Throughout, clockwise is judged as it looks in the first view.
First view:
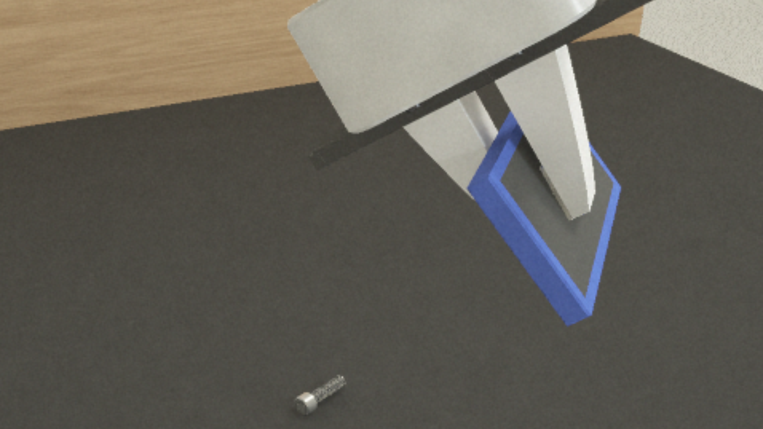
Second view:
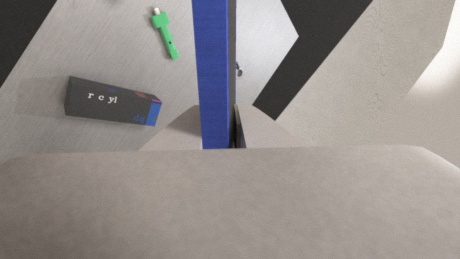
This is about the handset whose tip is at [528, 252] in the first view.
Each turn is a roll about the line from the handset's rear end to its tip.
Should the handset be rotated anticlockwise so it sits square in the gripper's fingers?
no
